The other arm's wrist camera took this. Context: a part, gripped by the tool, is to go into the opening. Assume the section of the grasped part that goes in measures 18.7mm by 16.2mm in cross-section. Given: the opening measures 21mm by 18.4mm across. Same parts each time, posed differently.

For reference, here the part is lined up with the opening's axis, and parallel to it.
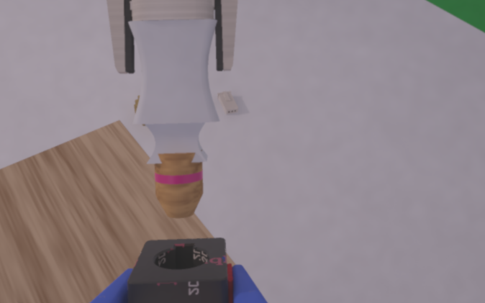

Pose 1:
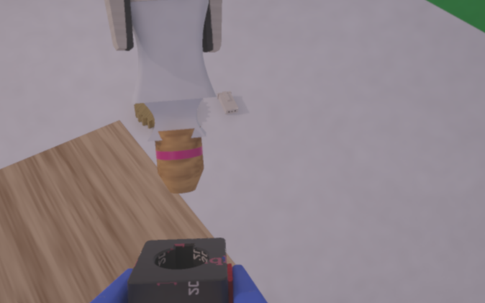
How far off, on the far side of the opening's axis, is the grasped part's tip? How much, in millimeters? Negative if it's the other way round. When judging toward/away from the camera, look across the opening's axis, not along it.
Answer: 3.8
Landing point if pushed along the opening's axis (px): (184, 252)

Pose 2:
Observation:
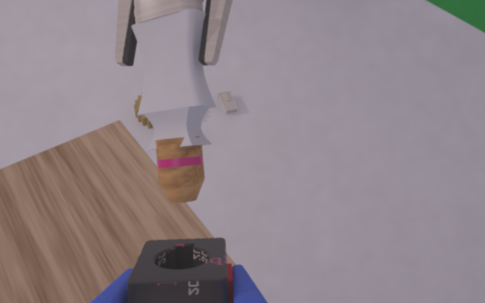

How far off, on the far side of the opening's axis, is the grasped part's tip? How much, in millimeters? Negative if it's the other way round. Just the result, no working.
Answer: 3.1

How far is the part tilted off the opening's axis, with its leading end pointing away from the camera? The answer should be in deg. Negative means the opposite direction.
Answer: -9
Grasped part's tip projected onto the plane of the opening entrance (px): (185, 253)

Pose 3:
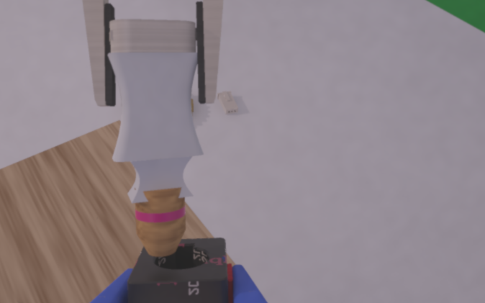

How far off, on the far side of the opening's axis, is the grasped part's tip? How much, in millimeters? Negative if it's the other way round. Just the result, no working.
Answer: -4.5

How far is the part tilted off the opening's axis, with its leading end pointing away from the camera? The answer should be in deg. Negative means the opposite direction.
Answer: 0
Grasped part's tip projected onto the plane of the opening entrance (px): (162, 264)

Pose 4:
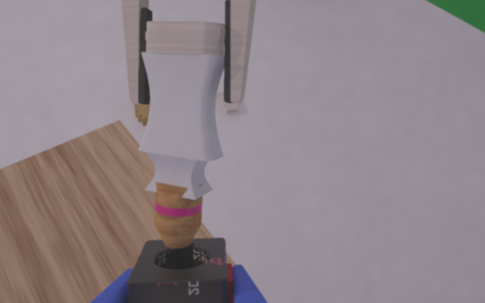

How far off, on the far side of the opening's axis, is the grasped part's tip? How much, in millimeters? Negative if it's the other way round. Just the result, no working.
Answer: 1.4

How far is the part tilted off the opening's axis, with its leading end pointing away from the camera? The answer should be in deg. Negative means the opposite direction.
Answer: 4
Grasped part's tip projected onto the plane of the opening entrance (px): (177, 255)
